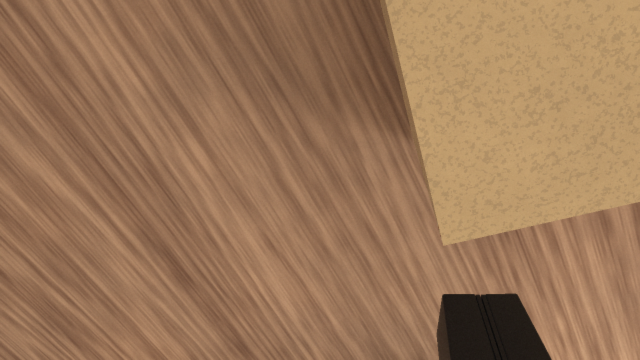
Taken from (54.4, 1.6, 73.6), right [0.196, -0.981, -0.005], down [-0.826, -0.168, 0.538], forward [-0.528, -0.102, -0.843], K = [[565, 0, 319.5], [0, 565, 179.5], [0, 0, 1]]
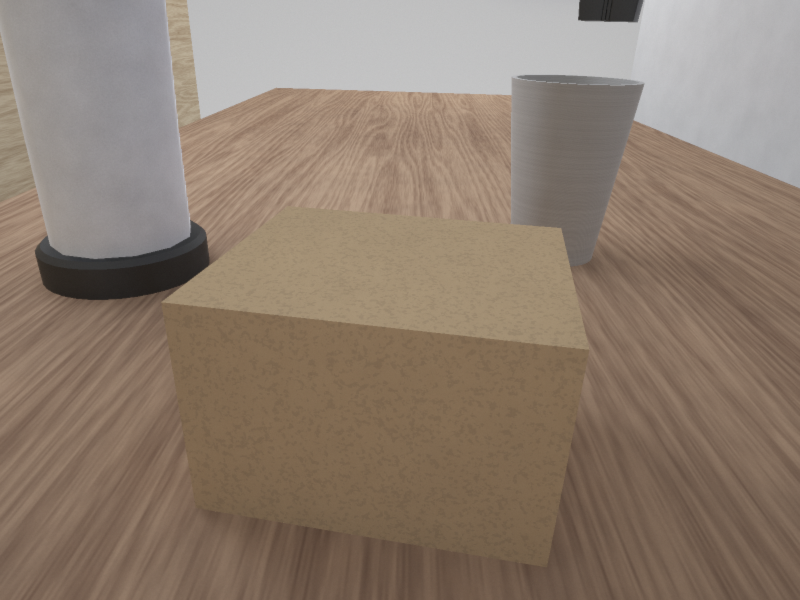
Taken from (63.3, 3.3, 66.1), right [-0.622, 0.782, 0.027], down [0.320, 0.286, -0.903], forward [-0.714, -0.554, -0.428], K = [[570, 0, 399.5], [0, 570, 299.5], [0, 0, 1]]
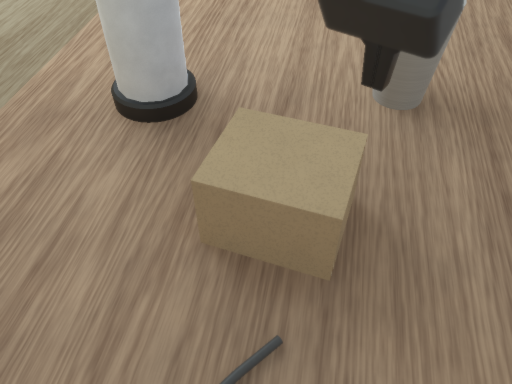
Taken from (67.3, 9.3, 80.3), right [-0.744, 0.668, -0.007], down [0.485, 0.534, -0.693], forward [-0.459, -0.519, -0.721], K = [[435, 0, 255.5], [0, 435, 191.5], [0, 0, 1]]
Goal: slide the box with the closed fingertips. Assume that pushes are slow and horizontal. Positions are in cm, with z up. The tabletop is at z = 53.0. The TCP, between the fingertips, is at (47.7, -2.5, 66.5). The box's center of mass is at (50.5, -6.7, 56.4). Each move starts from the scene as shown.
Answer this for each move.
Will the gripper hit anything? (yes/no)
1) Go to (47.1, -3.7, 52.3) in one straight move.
yes
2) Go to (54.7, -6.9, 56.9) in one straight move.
yes
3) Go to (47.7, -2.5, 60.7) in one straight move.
no
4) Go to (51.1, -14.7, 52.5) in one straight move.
yes
